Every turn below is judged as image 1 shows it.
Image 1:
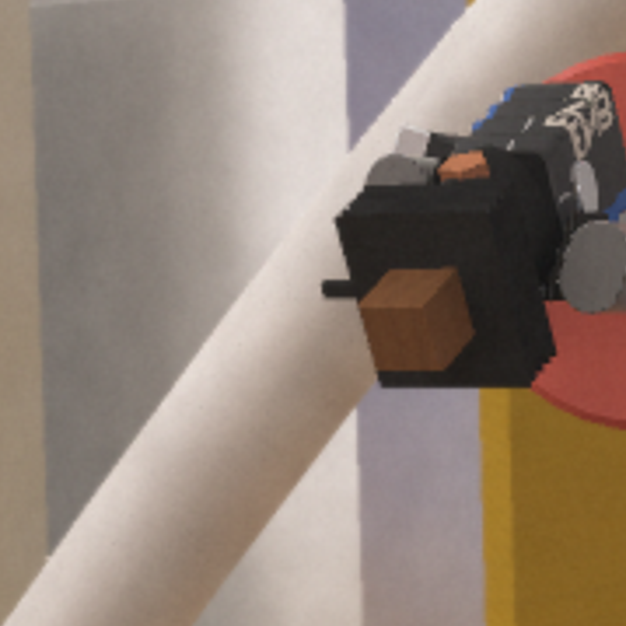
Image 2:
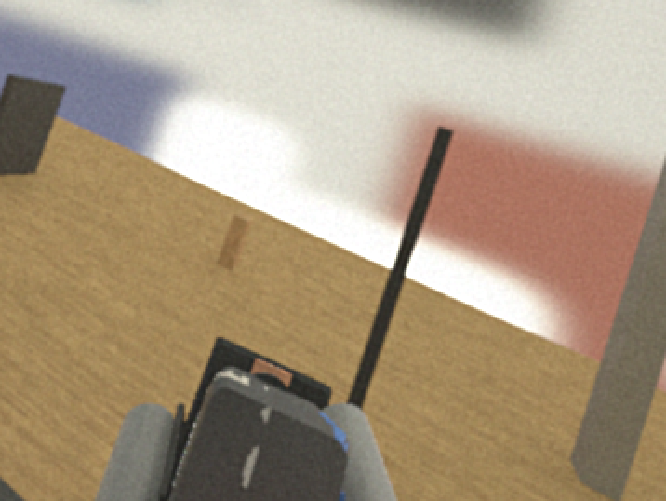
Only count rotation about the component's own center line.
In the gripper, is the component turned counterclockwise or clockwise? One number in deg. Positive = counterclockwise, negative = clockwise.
+21.3
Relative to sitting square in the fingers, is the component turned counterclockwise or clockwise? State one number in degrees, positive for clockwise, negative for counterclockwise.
-21.3
